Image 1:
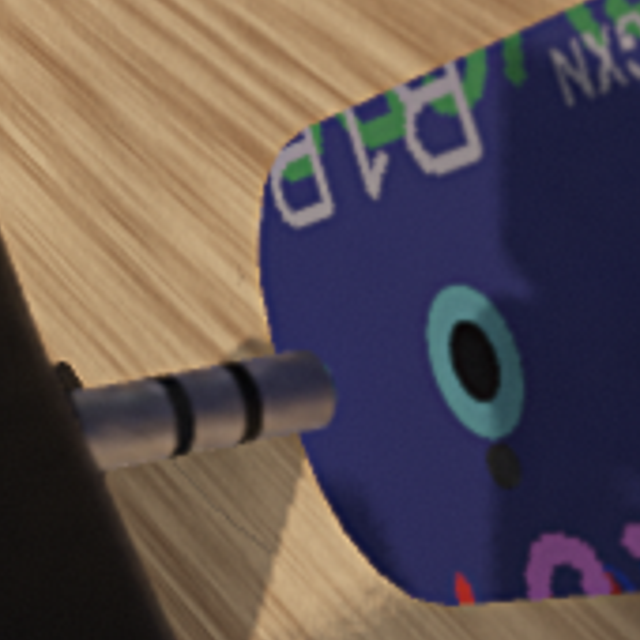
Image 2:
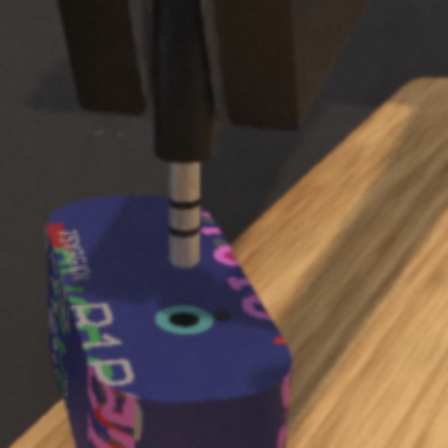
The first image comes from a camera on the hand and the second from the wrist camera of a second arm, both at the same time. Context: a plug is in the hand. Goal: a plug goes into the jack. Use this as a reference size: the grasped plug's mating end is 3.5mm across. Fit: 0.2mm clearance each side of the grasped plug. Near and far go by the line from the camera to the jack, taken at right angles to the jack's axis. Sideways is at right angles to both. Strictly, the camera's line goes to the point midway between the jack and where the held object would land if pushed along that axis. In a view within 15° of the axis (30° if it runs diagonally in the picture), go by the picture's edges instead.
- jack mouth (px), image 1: [474, 360]
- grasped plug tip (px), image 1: [321, 386]
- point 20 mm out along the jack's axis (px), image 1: [94, 446]
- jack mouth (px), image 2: [184, 320]
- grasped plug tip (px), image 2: [184, 264]
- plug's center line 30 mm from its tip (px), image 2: [184, 15]
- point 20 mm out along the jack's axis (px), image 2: [189, 167]
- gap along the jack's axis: 7.9 mm
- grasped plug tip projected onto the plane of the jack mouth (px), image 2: [182, 322]
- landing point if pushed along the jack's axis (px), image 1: [465, 354]
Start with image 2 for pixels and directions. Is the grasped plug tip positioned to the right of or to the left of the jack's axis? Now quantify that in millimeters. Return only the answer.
left, 0.2 mm
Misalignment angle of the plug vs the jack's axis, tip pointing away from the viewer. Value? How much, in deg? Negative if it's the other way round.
-1
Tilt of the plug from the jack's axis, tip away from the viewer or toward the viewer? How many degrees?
toward, 1°
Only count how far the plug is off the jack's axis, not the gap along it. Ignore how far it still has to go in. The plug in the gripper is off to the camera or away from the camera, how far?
To the camera, 0.7 mm.
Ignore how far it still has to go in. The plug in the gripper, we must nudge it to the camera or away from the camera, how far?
Away from the camera, 0.7 mm.
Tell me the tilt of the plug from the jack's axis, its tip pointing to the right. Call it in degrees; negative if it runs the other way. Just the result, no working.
2
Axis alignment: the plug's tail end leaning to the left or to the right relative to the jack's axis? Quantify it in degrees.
left, 2°
